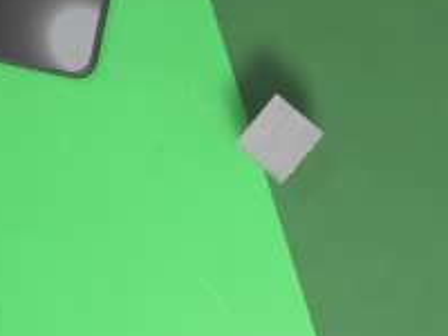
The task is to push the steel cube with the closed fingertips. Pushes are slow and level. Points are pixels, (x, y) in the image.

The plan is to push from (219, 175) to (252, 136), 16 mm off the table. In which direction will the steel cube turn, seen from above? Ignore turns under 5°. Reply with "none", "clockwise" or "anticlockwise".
clockwise
